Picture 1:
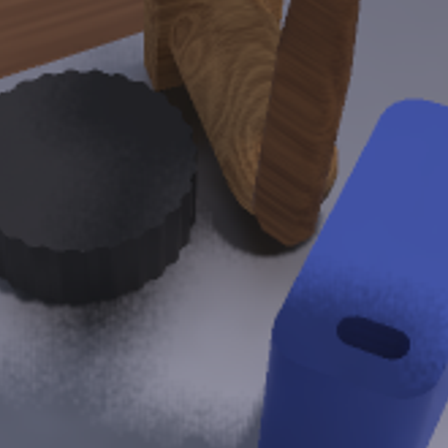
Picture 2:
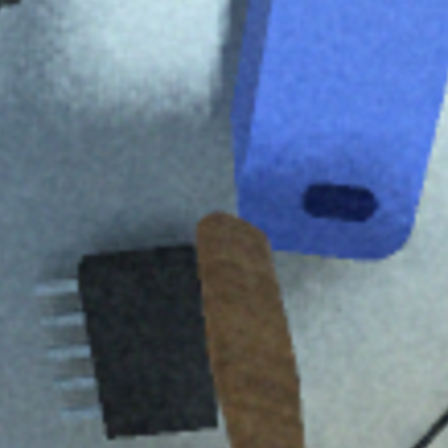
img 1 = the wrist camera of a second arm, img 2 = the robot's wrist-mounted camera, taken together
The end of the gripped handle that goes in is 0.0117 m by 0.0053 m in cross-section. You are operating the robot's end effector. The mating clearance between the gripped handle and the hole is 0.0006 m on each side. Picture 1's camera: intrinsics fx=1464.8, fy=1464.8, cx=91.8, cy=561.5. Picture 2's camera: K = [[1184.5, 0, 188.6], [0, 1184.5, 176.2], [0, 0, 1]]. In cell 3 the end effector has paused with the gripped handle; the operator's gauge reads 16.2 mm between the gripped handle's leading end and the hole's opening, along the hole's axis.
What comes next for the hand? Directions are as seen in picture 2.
Swing the gripped handle's rear end 3 degrees left, pivoting on its leading end. Twist it 16 degrees counterclockwise, as seen from its rear end. Shift the gripped handle 17.6 mm right and 7.2 mm away from the camera. Then push it straight in.
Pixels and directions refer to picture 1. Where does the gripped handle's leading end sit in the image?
[280, 231]
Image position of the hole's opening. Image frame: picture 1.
[373, 337]
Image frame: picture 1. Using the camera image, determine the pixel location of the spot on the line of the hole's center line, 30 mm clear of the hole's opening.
[399, 219]
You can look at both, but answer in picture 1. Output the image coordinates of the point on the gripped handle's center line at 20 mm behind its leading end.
[296, 147]
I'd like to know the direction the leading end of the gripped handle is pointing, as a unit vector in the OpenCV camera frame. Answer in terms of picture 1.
[-0.01, 0.43, 0.90]
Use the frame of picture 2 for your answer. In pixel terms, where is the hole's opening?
[339, 202]
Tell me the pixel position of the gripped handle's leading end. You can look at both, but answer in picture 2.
[230, 224]
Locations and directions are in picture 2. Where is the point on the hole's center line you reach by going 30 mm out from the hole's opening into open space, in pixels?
[362, 293]
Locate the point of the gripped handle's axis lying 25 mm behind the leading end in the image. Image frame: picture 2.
[245, 311]
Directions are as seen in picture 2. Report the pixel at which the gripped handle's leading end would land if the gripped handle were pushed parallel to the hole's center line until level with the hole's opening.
[227, 180]
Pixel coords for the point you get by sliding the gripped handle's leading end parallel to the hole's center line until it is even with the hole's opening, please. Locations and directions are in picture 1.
[273, 293]
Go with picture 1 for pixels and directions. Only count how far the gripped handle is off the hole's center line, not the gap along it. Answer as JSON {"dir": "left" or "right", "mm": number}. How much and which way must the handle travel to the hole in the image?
{"dir": "right", "mm": 18.1}
